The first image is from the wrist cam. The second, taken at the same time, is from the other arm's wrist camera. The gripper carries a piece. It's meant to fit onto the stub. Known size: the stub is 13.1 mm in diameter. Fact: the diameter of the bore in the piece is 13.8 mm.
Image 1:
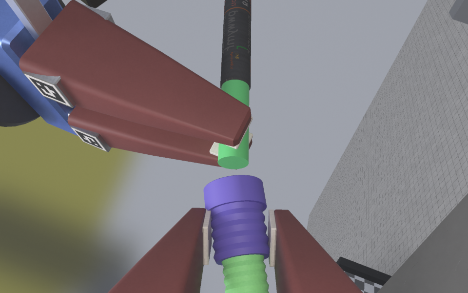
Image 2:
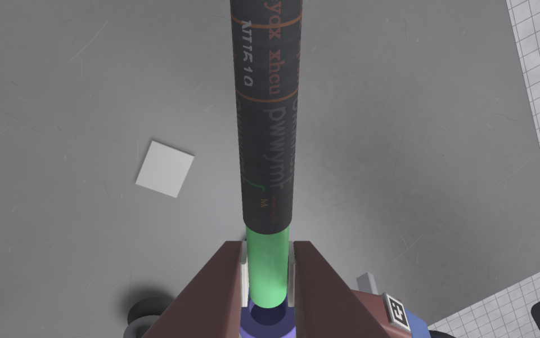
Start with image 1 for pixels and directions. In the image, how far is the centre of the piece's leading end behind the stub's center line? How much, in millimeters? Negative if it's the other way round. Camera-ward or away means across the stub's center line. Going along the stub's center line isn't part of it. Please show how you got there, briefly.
Image 1: leading end at (233, 186), stub at (233, 162)
Image 2: leading end at (268, 307), stub at (267, 291)
Let g be the gap along the axis, d the offset away from image 1's camera, and s the offset to the right in image 1
s ≈ 0.3 mm
In image 1 it looks 9.7 mm out along the axis: 0.91 g + 0.42 d = 9.7
In image 2 it looks 0.0 mm across the axis (right is positive): -1.0 d - 0.06 s = 0.0
Solving: g = 10.7 mm, d = 0.0 mm
Final answer: 0.0
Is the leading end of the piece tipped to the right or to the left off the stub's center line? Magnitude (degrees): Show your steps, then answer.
Leading end at (233, 186)
30 mm back along its center line: (243, 261)
If it were straight, that would be at (231, 262)
The difference has a component of 12.2 px to the right
At about 2.67 px/mm, that's 12.2 / 2.67 = 4.6 mm
Its back end leans asin(4.6 / 30) = 9° that way, so its leading end points to the left
Final answer: left, 9°
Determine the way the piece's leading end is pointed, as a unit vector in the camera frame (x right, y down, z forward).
[-0.13, -0.88, 0.45]
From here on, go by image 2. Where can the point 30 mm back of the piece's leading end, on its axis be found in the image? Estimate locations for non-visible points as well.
(267, 335)
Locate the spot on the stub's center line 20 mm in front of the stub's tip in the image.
(268, 320)
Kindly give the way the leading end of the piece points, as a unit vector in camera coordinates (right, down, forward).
[0.01, -0.64, -0.77]
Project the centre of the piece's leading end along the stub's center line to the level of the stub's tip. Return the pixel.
(267, 290)
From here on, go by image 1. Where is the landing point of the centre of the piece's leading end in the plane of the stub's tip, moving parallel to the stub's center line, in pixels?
(233, 162)
